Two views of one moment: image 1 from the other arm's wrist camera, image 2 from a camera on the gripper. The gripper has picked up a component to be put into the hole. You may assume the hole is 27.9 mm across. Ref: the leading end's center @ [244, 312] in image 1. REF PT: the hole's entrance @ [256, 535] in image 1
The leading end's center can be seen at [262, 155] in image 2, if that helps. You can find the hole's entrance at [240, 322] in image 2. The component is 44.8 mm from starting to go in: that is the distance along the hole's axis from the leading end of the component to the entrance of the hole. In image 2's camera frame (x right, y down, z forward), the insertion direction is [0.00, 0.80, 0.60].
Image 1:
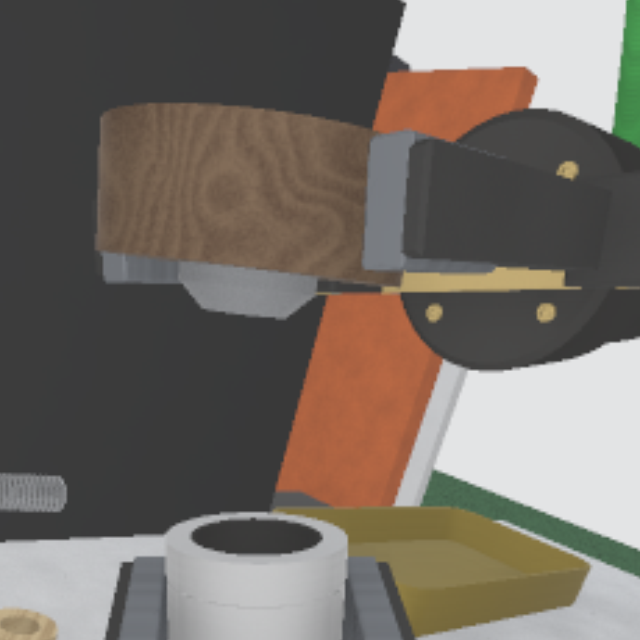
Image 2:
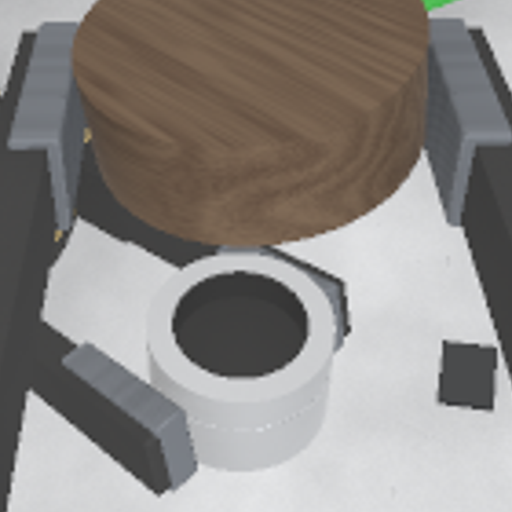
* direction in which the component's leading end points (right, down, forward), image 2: [0.11, 0.76, 0.63]
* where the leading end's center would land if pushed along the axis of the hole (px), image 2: [256, 318]
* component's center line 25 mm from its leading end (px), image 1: [260, 165]
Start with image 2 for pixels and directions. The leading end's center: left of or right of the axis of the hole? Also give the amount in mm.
right, 3.4 mm
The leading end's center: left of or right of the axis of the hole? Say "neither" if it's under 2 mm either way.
right
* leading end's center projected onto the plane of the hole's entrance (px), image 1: [241, 532]
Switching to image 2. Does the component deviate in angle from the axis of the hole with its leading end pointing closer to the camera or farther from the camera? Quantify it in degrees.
farther, 2.8°
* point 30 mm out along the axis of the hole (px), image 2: [242, 218]
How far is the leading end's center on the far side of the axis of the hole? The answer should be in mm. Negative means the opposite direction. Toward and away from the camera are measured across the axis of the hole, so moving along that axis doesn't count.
+1.0
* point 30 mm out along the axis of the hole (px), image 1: [258, 392]
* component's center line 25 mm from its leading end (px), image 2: [249, 44]
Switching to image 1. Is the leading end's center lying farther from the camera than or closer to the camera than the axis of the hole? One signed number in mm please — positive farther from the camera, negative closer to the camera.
+1.7
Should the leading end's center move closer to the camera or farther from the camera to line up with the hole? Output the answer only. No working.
closer
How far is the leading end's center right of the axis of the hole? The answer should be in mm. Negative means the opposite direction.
-3.1
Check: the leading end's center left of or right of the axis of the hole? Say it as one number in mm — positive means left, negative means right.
+3.1
